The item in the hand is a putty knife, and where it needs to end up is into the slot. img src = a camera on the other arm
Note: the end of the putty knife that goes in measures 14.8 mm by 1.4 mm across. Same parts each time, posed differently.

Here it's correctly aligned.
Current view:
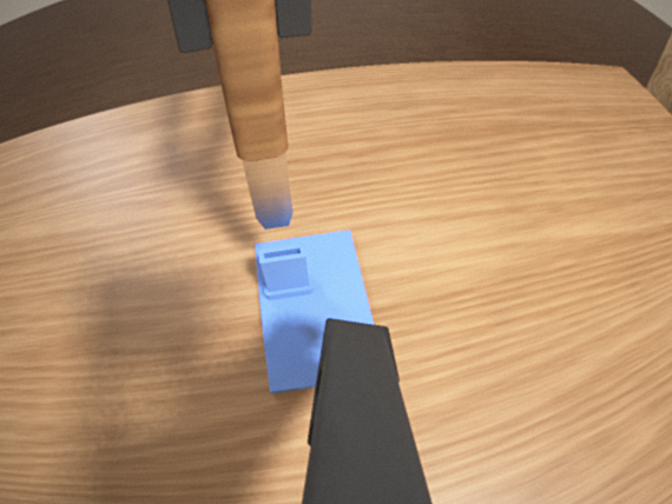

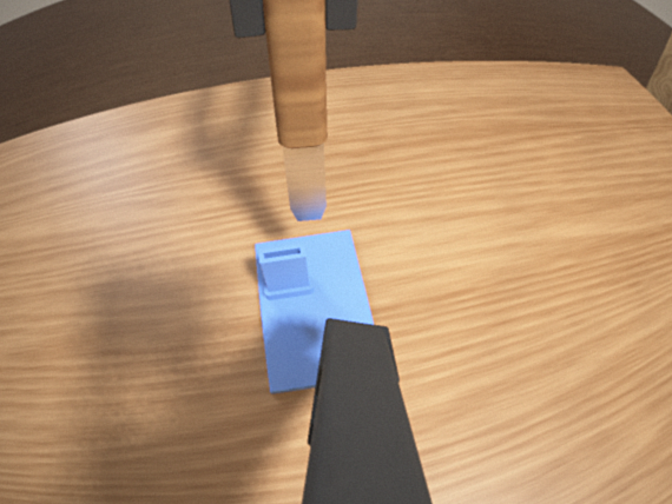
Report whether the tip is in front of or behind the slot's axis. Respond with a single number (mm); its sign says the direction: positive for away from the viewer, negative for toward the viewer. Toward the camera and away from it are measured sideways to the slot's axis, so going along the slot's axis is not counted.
4.3
